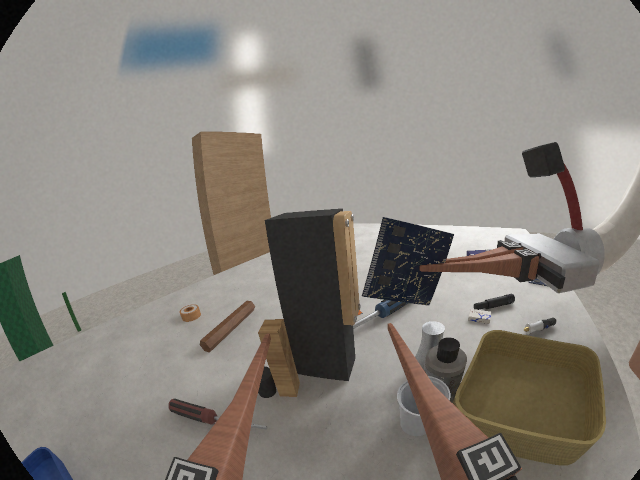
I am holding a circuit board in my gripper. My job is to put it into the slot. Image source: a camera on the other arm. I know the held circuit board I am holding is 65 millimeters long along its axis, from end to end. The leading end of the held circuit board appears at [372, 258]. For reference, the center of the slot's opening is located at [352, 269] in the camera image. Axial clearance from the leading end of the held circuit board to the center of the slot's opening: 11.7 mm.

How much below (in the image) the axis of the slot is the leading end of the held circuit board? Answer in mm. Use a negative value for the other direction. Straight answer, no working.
-7.9

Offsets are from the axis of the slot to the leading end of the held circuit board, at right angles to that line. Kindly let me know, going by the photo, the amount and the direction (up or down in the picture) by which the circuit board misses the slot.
Up, 7.9 mm

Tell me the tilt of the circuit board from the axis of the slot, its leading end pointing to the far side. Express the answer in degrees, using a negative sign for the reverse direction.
-22

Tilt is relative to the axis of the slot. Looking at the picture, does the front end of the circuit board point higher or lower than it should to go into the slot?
higher

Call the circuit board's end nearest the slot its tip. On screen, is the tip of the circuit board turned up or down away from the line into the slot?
up

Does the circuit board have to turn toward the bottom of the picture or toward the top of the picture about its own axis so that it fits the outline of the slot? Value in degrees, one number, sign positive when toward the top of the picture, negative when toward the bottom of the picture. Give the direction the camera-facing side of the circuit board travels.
-1

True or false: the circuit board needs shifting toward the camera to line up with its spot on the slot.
True

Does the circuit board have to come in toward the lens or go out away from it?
in

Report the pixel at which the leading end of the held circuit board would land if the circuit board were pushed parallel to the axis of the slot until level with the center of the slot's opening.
[357, 258]

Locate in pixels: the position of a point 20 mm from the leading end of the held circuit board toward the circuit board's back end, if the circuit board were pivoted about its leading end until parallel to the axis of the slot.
[397, 258]
